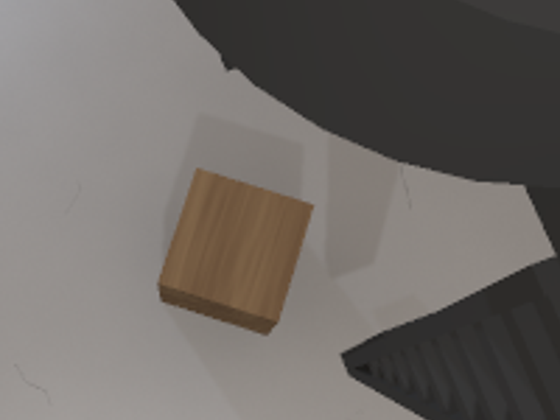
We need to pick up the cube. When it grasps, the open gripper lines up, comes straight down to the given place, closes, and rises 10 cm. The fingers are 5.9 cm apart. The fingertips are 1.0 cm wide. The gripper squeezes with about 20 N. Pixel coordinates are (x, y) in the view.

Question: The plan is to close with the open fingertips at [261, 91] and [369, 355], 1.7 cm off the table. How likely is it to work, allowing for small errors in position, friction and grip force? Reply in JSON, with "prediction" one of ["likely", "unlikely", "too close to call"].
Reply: {"prediction": "unlikely"}
